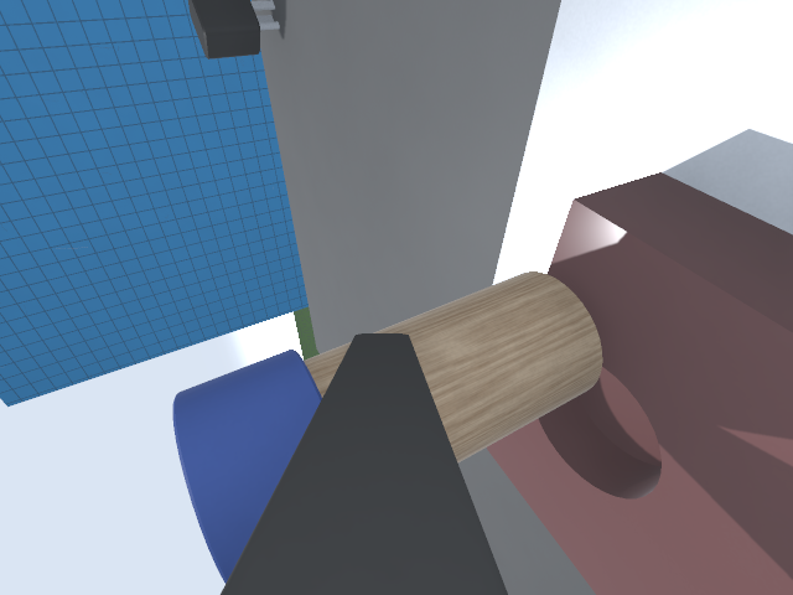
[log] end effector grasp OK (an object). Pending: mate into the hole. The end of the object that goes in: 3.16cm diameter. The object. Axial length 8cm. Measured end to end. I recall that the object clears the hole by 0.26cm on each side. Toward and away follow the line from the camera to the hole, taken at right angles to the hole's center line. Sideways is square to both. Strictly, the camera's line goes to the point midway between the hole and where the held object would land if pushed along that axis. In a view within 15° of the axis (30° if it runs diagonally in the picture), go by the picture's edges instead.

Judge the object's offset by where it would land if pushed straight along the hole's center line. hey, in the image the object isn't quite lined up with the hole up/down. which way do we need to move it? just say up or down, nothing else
down
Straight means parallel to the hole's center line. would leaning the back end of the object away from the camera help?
no
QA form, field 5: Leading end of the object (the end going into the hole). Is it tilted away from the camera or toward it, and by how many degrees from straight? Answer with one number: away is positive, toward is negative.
-2°
